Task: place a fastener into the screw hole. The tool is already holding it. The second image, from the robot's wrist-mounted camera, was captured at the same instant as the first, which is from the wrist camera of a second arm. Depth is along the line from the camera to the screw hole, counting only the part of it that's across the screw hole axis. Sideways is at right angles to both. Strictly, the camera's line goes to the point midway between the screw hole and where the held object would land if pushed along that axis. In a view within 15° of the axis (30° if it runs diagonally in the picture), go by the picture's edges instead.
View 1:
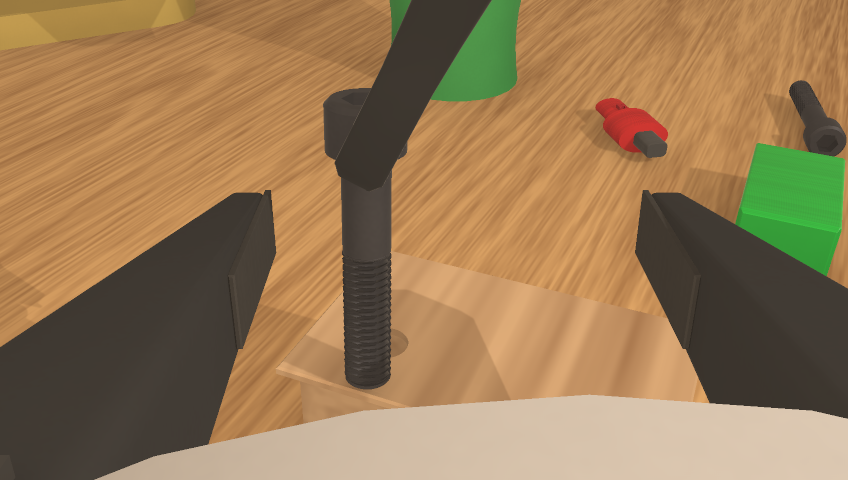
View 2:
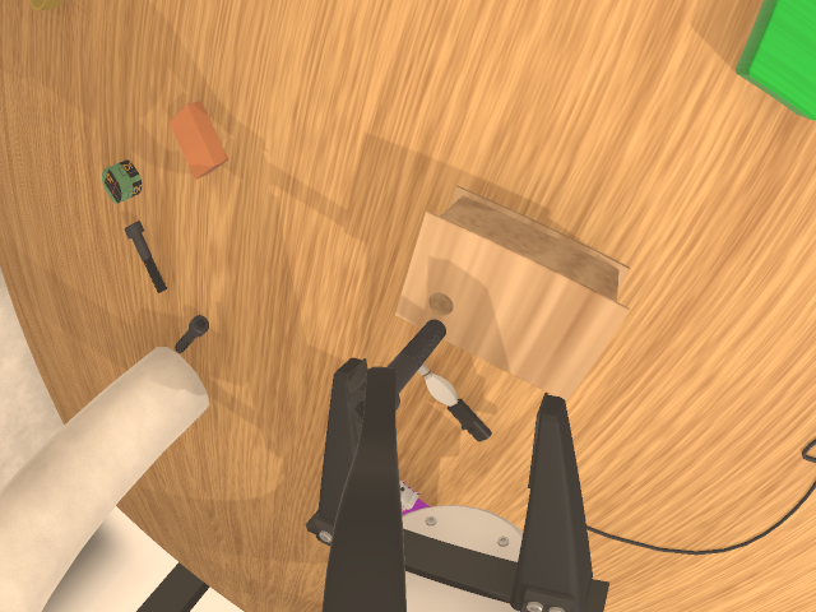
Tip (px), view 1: (367, 376)
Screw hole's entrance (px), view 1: (384, 342)
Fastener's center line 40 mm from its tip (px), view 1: (366, 158)
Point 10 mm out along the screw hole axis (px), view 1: (383, 298)
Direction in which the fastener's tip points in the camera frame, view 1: [-0.02, 0.90, 0.44]
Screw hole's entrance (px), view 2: (440, 304)
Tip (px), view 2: (436, 329)
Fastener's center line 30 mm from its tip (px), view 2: (398, 373)
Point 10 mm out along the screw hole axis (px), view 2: (429, 319)
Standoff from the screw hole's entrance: 0.5 mm
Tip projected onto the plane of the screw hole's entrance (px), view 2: (436, 328)
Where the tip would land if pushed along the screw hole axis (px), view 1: (367, 379)
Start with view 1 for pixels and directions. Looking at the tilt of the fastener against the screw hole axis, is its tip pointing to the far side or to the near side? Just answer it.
Near side
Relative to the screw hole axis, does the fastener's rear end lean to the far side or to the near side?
Far side
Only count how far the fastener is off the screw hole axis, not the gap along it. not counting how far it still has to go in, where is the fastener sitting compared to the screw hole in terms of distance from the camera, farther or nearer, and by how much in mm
nearer, 9.7 mm
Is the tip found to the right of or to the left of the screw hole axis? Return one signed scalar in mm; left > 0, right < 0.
+3.1
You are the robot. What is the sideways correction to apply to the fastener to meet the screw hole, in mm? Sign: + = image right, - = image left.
+3.1 mm
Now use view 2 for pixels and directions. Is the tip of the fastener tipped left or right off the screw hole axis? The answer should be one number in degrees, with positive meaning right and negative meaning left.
+3
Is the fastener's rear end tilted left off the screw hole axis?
Yes
